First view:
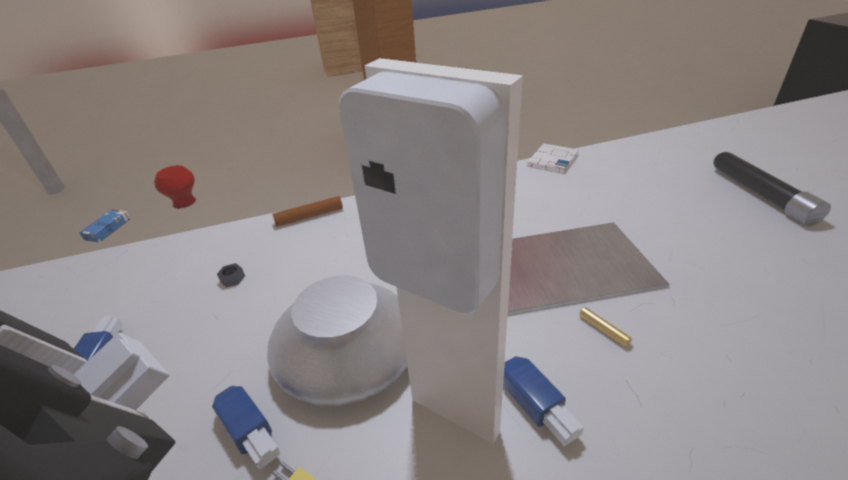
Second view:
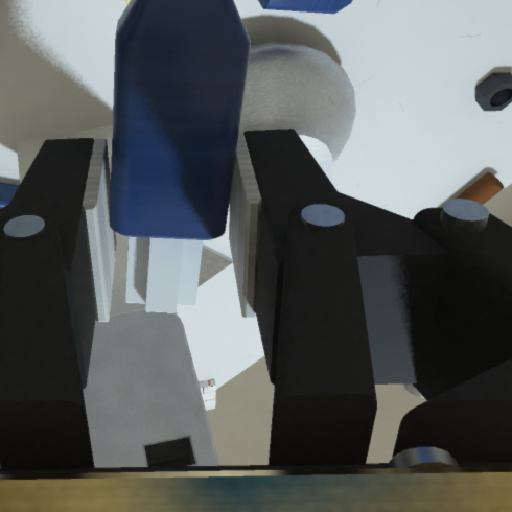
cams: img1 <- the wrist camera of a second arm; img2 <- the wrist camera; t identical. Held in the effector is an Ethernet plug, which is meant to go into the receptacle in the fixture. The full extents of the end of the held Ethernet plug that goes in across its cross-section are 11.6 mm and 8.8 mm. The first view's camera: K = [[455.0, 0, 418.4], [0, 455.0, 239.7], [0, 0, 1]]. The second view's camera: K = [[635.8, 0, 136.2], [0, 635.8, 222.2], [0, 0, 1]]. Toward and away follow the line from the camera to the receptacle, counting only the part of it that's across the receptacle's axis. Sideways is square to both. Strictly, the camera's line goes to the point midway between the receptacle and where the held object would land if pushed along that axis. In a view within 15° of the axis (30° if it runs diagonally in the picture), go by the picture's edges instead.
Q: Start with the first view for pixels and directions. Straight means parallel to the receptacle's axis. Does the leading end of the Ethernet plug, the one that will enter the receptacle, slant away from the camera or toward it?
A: toward

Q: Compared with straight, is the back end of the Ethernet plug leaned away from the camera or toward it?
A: Away from the camera

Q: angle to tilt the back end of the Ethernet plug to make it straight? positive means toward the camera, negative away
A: +20°

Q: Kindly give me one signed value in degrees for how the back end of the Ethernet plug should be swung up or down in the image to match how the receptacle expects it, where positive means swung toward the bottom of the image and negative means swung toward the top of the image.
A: -8°

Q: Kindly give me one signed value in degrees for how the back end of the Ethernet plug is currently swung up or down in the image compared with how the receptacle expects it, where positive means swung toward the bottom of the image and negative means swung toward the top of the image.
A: +8°
